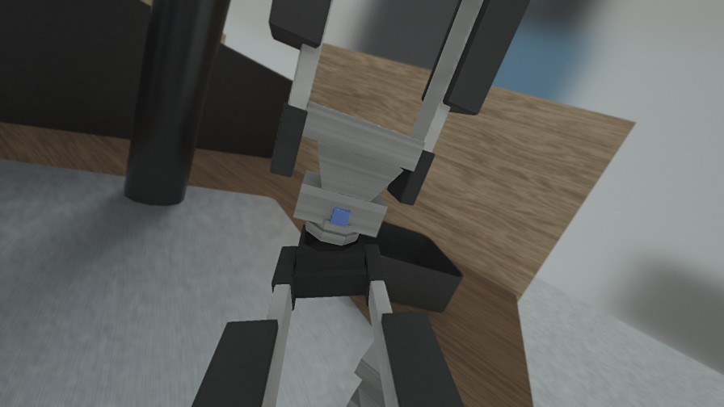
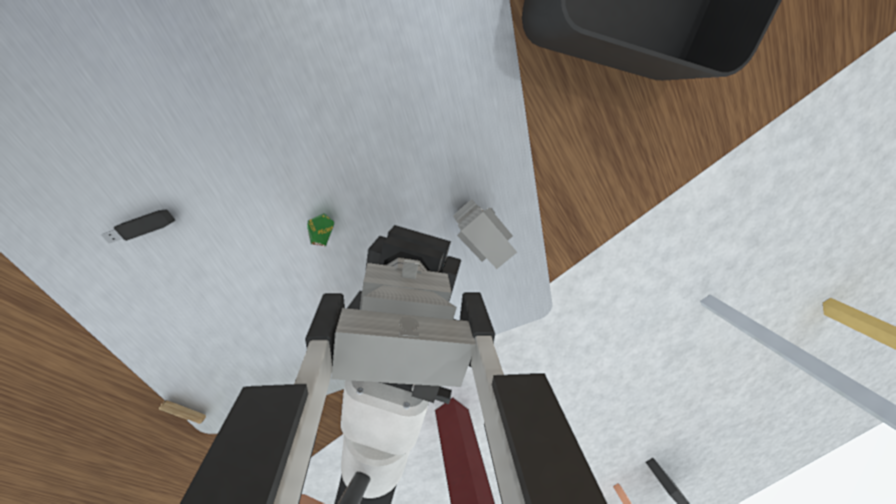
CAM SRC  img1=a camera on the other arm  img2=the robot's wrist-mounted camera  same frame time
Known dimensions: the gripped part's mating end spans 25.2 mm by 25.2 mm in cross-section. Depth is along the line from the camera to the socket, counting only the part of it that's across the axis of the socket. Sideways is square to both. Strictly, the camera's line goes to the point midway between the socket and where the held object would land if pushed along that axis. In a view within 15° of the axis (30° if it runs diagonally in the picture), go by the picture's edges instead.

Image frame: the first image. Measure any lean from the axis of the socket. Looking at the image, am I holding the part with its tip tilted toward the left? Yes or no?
Yes

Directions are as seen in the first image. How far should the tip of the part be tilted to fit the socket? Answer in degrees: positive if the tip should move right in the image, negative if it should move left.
+16°
